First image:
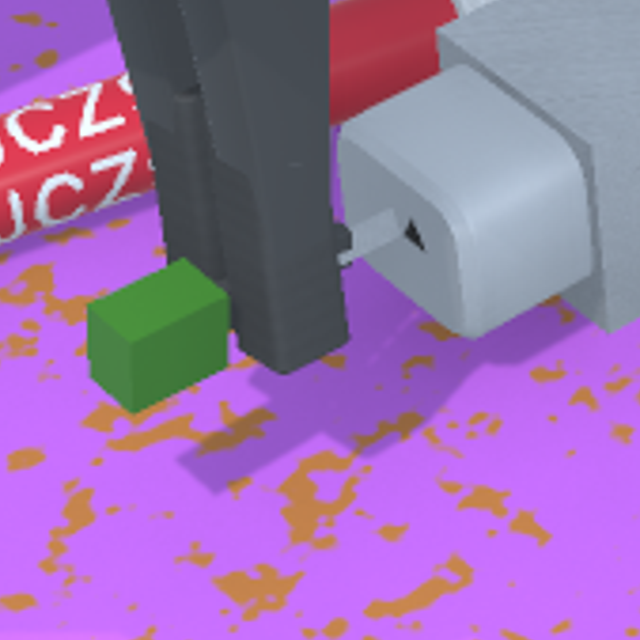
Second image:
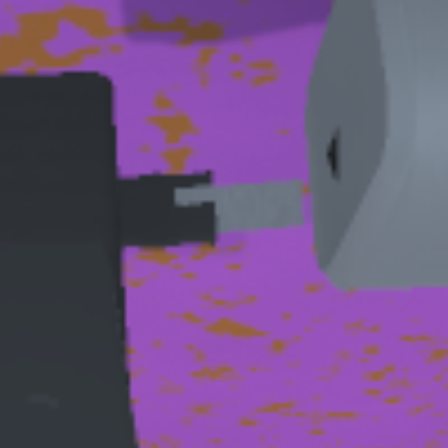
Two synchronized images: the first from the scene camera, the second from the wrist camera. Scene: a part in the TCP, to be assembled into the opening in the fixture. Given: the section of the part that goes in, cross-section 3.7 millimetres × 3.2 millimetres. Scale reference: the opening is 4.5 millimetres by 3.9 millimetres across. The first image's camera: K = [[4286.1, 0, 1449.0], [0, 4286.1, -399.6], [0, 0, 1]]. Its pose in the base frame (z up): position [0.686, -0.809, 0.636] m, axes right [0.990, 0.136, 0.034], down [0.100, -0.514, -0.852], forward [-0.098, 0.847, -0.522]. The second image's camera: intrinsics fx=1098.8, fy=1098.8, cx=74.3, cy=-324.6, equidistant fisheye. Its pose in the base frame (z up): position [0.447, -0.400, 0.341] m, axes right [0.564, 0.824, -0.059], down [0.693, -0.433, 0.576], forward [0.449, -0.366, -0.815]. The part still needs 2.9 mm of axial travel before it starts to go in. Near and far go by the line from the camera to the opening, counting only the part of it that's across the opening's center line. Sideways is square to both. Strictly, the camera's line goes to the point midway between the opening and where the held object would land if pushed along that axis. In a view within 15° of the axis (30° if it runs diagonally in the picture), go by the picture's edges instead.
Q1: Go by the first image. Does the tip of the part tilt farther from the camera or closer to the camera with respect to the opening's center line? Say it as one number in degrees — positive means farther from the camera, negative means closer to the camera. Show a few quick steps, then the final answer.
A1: Tip at [391, 221]
30 mm back along its center line: [175, 327]
If it were straight, that would be at [171, 338]
The difference has a component of 8.0 px closer to the camera
At about 3.15 px/mm, that's 8.0 / 3.15 = 2.5 mm
Its tail end leans asin(2.5 / 30) = 5° that way, so its tip points farther from the camera
=> 5
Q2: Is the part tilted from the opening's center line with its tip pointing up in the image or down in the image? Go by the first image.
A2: down
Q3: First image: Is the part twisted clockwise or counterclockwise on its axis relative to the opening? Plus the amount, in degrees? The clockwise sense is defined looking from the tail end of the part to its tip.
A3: Hard to tell from this view: somewhere between 24° clockwise and 6° counterclockwise. I'd look again from closer, or from another side.
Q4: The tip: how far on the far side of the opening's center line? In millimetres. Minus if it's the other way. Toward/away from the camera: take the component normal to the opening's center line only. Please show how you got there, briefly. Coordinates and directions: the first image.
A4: The first image: tip at [391, 221], opening at [414, 235]
The second image: tip at [300, 201], opening at [334, 153]
Let g be the gap along the axis, d the offset away from the first image's camera, and s the offset downward in the first image
s ≈ -2.8 mm
In the first image it looks 1.5 mm out along the axis: 0.92 g + 0.39 d = 1.5
In the second image it looks 3.8 mm across the axis (down is positive): -0.96 d - 0.29 s = 3.8
Solving: g = 2.9 mm, d = -3.1 mm
=> -3.1
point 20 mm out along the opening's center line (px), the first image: [270, 312]
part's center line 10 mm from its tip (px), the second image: [170, 210]
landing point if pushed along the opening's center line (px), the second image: [337, 201]
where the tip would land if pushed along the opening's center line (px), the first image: [412, 210]
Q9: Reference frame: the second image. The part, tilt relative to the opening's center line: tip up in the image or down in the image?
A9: up
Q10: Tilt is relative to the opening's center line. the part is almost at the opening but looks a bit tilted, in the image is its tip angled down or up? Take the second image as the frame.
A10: its tip is angled up.
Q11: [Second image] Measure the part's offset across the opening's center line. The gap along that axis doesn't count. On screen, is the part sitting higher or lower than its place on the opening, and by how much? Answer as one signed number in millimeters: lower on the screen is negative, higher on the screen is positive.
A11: -3.8 mm
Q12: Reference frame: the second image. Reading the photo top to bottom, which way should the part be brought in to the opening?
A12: Toward the top
